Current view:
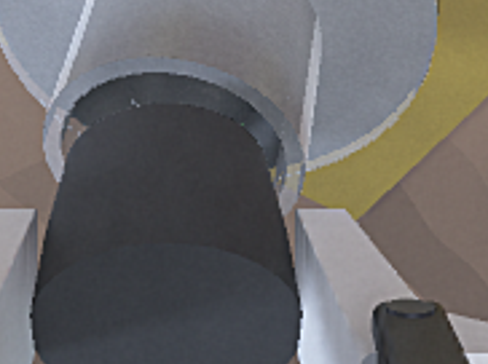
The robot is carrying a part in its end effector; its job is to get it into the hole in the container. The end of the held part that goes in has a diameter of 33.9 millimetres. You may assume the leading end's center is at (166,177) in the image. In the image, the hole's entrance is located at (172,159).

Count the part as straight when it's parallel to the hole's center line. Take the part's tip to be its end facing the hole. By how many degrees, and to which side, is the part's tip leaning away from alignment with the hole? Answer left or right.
9.8 degrees, left
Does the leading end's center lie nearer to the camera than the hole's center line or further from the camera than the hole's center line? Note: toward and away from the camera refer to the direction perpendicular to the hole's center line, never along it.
Nearer
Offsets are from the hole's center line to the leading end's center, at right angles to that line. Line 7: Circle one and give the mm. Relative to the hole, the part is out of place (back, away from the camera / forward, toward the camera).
Forward, toward the camera, 1.7 mm
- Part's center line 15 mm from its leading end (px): (166,256)
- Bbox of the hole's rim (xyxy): [60, 72, 286, 236]
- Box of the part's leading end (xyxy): [64, 103, 267, 242]
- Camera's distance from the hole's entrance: 18.9 cm
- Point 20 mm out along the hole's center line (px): (148,259)
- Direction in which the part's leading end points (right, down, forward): [0.00, -0.71, 0.70]
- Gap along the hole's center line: 5.5 mm
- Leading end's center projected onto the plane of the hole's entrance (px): (172,151)
